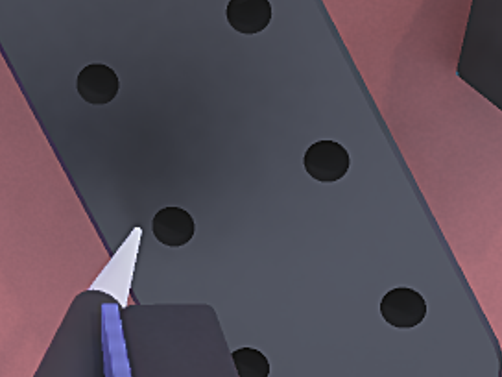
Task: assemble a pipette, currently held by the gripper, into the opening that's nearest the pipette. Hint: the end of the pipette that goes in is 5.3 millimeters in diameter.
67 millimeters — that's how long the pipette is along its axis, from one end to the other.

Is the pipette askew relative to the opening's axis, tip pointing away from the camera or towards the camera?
Towards

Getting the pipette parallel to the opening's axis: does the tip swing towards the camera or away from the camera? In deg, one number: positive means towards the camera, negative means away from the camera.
-2.6

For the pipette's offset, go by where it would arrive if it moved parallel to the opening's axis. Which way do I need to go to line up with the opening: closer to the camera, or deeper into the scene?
Closer to the camera.

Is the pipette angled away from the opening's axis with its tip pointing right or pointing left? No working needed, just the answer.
Right

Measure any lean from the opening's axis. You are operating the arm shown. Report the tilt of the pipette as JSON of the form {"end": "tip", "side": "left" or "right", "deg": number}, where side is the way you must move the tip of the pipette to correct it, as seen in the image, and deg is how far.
{"end": "tip", "side": "left", "deg": 11.1}
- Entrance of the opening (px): [173, 226]
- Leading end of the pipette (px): [137, 230]
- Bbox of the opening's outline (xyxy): [152, 206, 194, 246]
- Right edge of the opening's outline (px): [194, 227]
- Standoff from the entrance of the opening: 0 mm
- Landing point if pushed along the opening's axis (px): [137, 229]
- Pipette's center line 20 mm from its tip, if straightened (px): [134, 307]
